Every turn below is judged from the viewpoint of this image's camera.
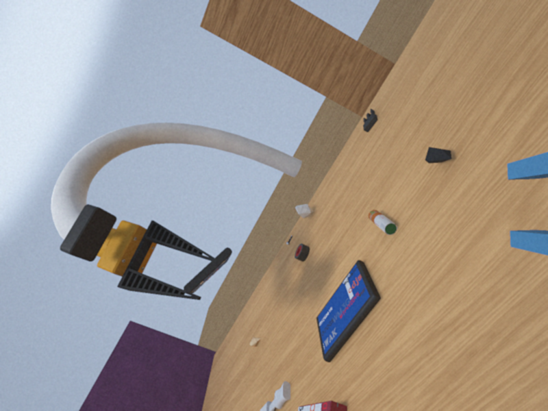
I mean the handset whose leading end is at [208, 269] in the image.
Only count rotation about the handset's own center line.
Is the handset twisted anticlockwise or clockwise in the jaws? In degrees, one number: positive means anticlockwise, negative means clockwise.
-25
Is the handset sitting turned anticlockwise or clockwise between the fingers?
Clockwise
